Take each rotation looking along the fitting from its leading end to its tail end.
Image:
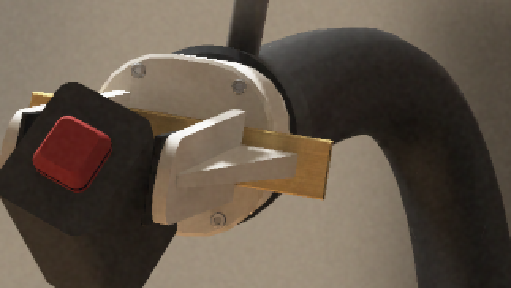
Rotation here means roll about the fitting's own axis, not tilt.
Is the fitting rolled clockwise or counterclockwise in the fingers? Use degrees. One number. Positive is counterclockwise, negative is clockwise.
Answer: -19
